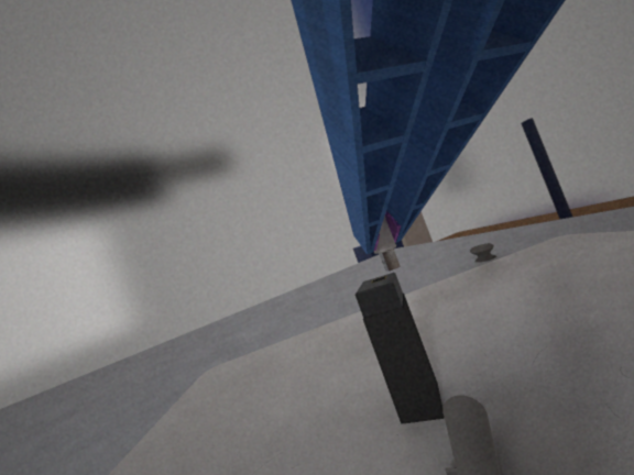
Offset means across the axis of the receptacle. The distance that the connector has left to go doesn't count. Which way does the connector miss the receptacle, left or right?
right
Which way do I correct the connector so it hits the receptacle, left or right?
left
